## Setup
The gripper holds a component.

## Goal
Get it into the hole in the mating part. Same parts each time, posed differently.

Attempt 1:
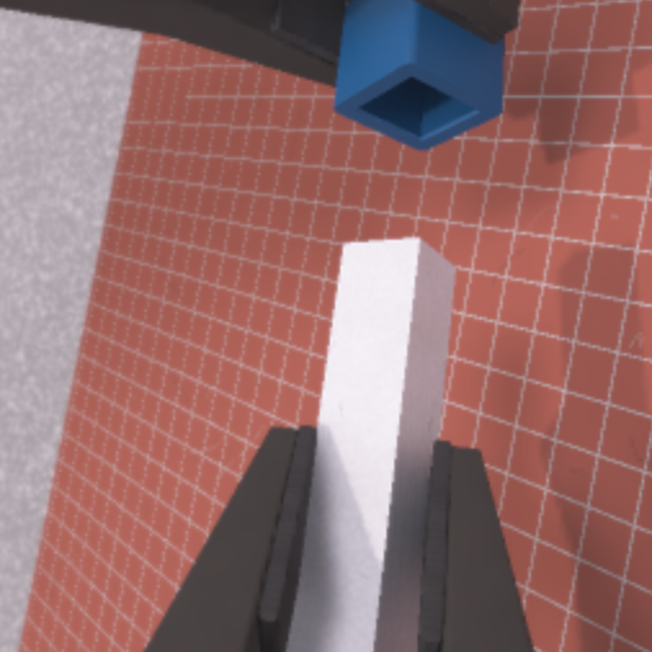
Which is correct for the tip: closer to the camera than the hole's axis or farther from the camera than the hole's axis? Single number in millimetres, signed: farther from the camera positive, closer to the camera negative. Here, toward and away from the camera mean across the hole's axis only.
2

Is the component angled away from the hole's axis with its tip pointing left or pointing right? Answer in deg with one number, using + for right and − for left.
2

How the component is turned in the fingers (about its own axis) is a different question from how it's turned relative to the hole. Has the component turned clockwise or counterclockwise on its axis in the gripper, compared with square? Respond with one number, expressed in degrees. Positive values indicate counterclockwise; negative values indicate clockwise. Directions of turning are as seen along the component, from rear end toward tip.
27

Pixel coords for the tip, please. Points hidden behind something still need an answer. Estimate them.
(400, 255)

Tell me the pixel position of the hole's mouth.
(416, 111)

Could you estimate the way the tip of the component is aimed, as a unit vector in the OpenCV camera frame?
[0.13, -0.93, 0.35]

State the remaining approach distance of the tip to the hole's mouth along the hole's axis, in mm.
24 mm

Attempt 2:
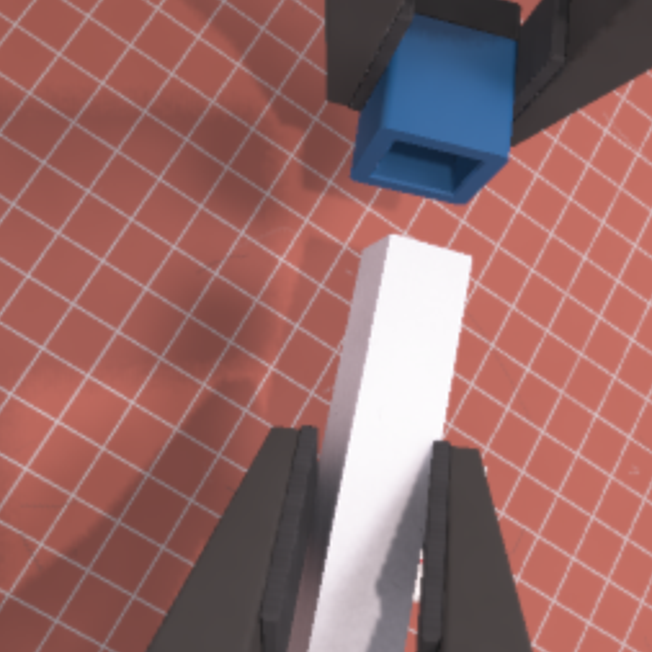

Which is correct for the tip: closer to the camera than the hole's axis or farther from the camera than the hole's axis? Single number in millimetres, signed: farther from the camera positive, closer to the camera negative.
0

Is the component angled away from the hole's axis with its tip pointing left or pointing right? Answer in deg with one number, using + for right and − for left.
4

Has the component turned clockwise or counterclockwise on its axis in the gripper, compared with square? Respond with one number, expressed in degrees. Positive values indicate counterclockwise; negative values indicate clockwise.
-22

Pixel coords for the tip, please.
(415, 253)

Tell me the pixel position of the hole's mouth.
(425, 169)

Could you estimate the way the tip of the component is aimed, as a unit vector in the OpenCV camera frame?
[0.20, -0.94, 0.27]

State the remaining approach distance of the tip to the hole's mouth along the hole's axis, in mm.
14 mm

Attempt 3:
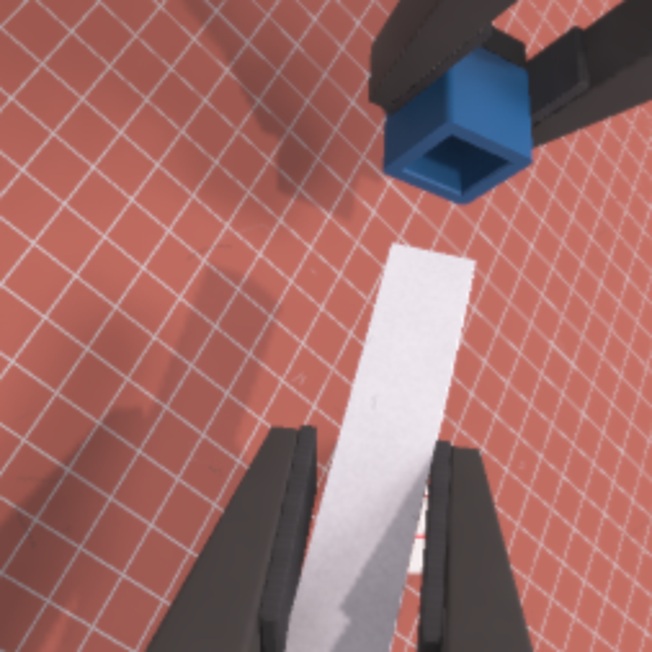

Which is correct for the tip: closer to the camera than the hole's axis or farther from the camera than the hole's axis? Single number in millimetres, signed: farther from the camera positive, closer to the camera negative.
-12

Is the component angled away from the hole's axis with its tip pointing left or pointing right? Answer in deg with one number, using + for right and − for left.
12

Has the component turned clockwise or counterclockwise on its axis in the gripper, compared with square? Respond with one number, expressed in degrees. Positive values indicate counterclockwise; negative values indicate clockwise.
0

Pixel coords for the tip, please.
(431, 270)

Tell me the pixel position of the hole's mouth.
(456, 166)

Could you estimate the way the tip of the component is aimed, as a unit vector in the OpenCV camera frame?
[0.25, -0.85, 0.46]

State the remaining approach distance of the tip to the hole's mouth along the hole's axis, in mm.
27 mm

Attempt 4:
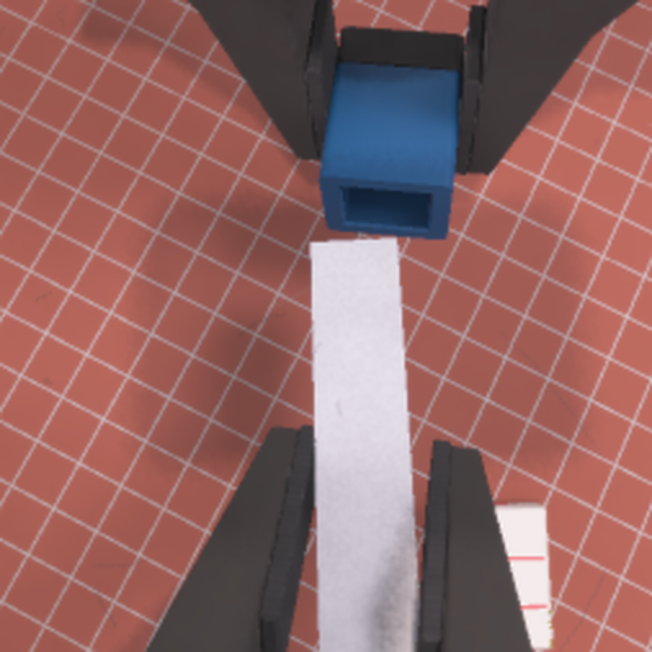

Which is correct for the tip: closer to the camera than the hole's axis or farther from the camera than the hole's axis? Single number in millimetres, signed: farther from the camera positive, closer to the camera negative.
0

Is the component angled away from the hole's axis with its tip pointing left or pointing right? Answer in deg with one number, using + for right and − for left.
-9

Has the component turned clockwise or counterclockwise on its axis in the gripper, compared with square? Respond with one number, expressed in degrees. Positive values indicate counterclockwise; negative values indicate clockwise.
0

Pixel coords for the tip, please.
(355, 256)

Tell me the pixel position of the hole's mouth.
(385, 210)

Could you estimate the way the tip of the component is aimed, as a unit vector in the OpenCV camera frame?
[-0.04, -0.92, 0.39]

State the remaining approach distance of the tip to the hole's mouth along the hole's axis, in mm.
8 mm

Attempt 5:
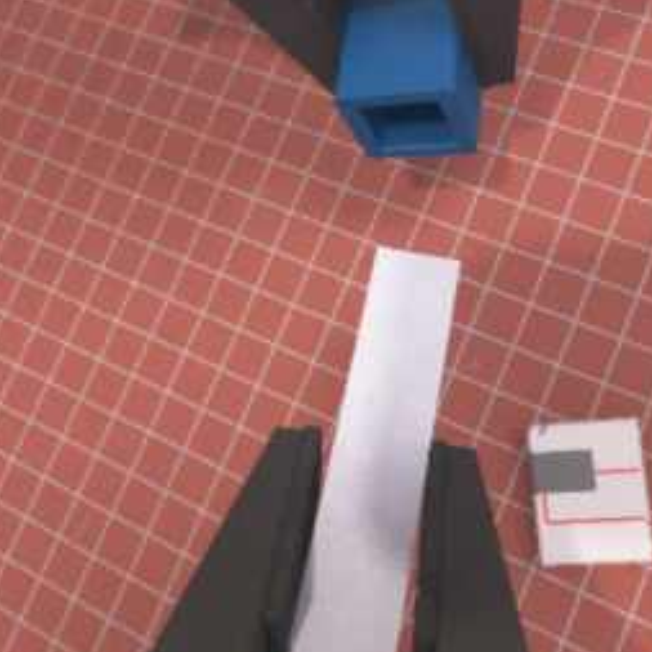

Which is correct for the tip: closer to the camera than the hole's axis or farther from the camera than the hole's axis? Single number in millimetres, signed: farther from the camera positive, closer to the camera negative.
3

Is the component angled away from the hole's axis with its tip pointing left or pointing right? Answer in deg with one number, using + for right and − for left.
5

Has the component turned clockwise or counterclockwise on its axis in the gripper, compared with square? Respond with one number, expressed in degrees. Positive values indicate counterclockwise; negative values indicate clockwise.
0

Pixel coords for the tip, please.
(417, 275)

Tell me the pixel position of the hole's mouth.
(407, 127)

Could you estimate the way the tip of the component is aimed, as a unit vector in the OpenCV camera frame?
[0.20, -0.82, 0.53]

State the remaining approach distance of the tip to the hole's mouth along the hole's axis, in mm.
25 mm

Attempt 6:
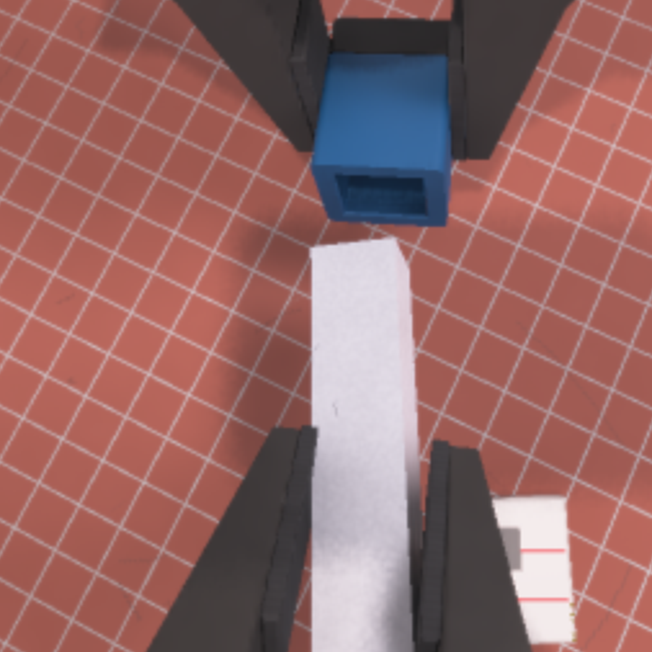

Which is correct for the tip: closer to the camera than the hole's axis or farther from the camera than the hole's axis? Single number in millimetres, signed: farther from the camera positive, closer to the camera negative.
1

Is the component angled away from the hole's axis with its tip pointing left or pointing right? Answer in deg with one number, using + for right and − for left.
-8

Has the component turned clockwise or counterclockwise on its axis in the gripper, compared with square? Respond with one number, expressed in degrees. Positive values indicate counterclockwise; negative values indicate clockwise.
11

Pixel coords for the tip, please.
(361, 258)

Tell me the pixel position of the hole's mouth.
(381, 197)

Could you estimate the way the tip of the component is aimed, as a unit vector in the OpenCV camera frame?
[-0.02, -0.91, 0.42]

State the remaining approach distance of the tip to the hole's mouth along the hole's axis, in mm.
10 mm

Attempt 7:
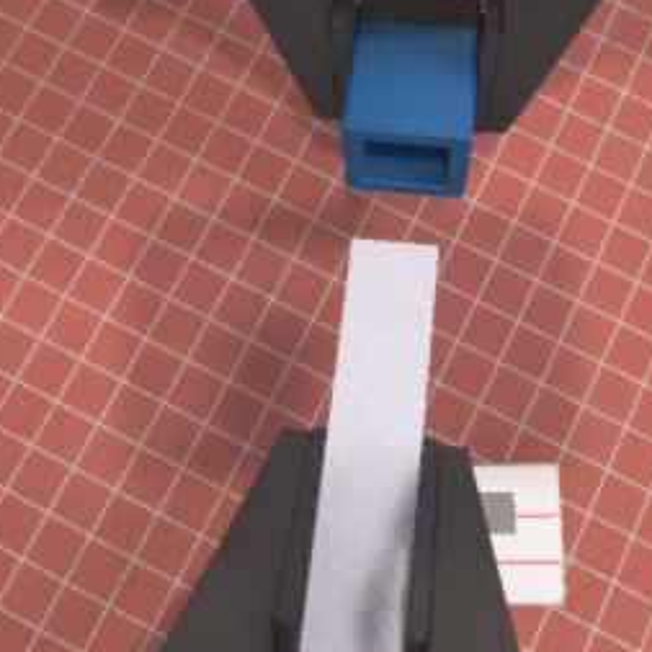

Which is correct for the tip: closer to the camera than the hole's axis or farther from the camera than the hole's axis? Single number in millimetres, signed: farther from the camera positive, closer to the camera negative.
0

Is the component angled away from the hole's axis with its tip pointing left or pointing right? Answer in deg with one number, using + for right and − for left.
0

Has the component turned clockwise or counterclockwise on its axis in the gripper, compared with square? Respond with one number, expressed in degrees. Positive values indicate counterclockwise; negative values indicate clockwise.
0

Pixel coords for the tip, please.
(395, 258)

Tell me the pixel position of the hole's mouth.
(405, 165)

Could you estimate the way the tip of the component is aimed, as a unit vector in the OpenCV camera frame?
[0.12, -0.91, 0.40]

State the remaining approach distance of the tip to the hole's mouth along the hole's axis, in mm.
16 mm

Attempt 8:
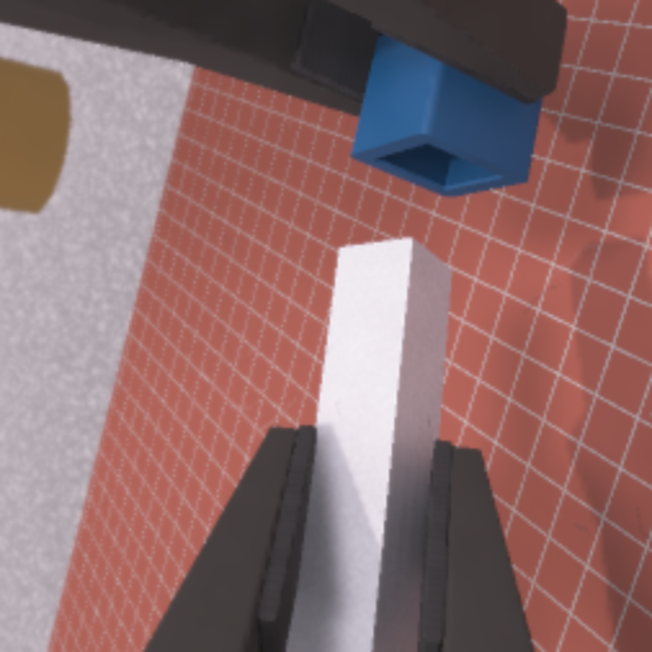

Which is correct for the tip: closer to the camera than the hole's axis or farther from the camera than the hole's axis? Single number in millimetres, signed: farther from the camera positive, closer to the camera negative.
6

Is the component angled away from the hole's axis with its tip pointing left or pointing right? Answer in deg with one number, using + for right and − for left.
-6

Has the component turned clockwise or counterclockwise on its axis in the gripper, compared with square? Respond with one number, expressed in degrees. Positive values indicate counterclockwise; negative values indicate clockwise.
30

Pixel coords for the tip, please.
(396, 258)

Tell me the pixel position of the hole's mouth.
(437, 168)

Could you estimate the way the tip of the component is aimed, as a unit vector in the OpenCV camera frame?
[0.12, -0.91, 0.40]

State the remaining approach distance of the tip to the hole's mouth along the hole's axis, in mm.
13 mm
